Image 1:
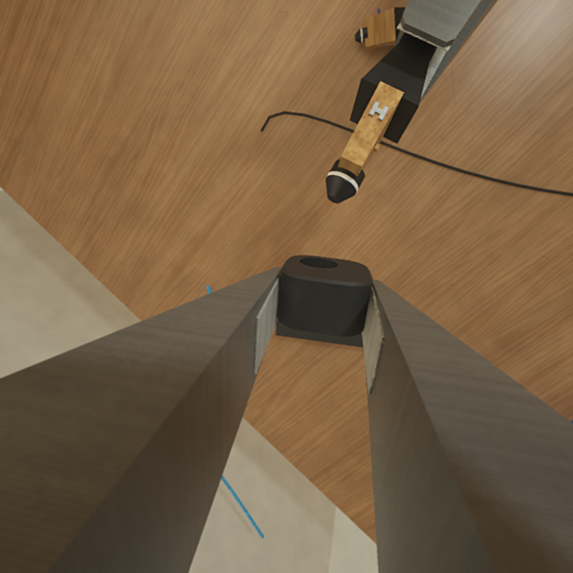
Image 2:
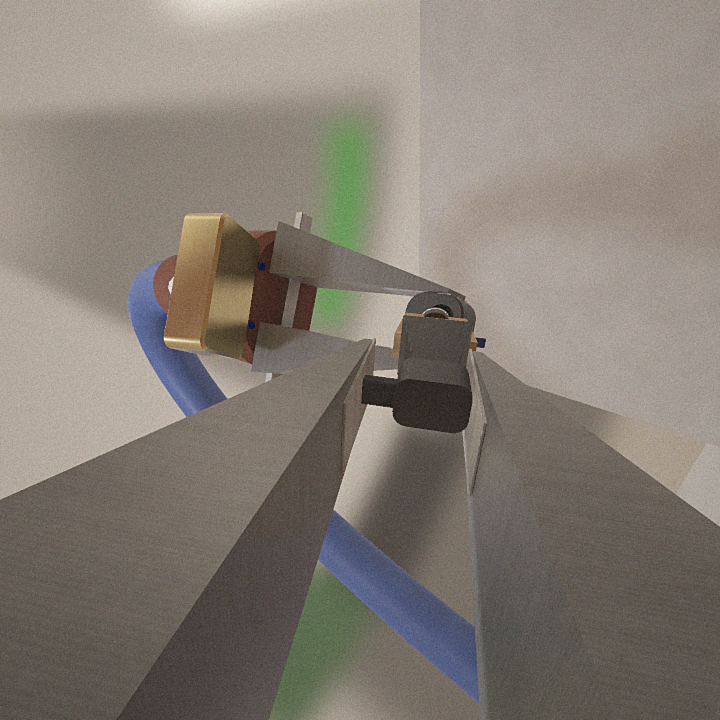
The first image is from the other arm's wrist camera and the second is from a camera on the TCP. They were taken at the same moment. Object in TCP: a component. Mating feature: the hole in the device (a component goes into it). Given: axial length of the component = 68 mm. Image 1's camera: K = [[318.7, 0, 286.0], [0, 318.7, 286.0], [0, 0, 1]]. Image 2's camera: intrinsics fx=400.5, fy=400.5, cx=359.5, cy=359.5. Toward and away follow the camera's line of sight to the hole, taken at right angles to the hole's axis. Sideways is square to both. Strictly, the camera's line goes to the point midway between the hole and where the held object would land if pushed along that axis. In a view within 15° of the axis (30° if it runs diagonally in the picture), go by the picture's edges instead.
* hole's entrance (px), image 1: (318, 262)
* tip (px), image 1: (333, 199)
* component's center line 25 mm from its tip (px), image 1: (369, 134)
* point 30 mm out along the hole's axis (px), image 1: (331, 162)
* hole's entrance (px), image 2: (439, 318)
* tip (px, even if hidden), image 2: (435, 318)
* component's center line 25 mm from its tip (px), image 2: (434, 340)
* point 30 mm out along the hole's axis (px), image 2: (406, 306)
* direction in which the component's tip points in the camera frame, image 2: [0.18, -0.37, 0.91]
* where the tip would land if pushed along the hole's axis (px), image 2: (454, 325)
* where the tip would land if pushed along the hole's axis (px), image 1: (325, 258)
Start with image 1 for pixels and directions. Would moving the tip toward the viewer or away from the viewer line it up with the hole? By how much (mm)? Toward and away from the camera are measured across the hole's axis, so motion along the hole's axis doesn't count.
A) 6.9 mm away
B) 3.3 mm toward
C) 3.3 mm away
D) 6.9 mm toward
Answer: D
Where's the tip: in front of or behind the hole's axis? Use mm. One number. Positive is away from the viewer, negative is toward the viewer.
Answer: 6.9
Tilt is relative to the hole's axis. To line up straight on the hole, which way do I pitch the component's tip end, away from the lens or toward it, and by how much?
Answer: Away from the lens, 28°
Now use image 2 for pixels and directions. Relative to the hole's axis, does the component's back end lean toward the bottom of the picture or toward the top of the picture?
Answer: down
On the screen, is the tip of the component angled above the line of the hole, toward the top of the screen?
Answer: Yes
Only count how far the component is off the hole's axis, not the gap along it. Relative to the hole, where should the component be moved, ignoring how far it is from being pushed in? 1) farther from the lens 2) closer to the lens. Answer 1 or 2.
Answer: 1
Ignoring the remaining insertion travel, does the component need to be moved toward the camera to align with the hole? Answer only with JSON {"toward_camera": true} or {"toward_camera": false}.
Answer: {"toward_camera": false}
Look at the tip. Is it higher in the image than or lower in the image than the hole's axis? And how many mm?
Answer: 0.6 mm lower
